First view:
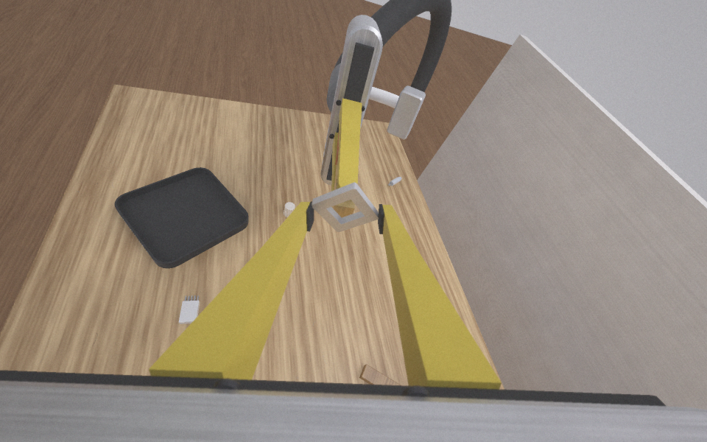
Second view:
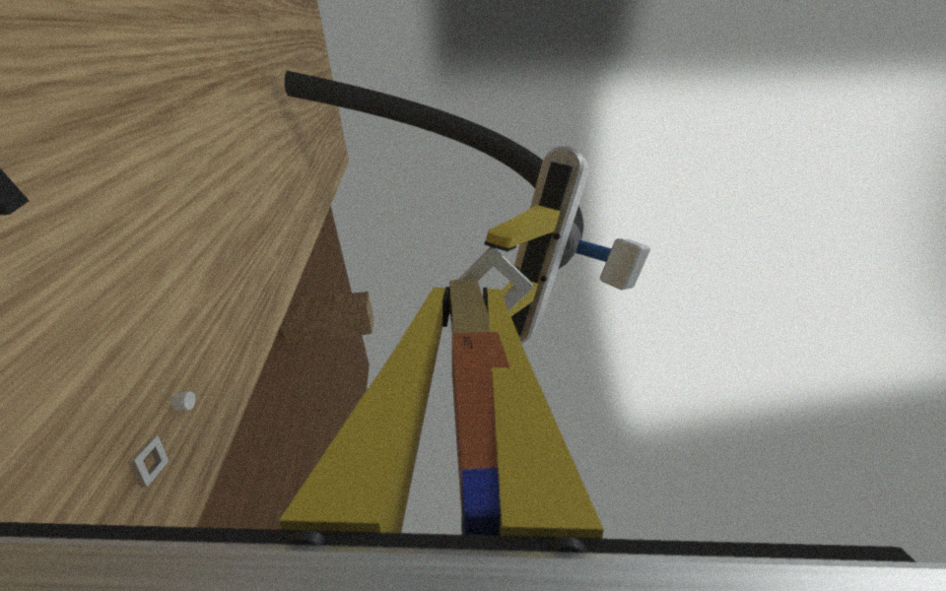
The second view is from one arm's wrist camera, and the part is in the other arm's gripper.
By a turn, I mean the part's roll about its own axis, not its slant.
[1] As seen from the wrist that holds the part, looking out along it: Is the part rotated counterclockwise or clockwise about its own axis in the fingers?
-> counterclockwise
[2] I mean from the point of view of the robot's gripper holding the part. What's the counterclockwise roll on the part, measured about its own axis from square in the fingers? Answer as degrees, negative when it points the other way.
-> 31.0
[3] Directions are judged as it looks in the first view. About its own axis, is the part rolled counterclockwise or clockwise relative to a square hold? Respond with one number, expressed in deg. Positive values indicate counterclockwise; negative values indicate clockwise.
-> 31.0
